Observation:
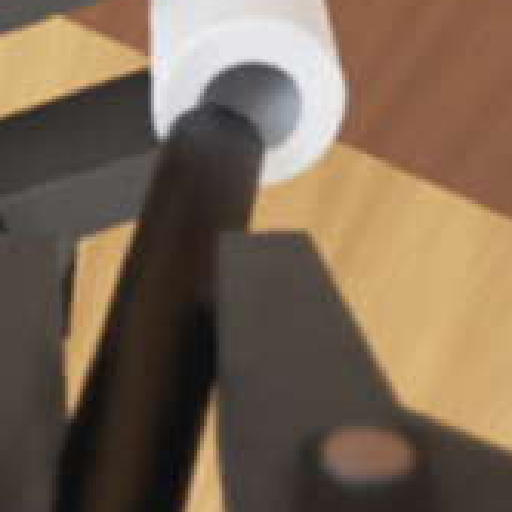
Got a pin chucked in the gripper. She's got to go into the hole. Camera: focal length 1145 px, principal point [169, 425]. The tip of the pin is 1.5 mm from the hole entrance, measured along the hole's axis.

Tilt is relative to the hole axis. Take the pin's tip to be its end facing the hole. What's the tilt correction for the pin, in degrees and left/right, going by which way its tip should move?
12° left
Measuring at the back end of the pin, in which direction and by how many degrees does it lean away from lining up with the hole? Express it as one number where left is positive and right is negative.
+12°
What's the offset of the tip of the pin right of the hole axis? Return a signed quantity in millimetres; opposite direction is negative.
-4
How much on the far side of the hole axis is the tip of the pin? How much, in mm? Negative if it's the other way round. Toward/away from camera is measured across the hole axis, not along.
+3
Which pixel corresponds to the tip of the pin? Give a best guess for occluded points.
[214, 149]
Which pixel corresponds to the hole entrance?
[250, 110]
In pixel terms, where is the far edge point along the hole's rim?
[254, 156]
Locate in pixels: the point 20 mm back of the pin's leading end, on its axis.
[180, 273]
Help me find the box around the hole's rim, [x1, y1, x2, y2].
[195, 60, 303, 156]
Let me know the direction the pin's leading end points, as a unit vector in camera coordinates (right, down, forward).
[0.18, -0.73, 0.66]
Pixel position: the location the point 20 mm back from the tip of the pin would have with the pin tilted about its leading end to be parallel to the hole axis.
[226, 272]
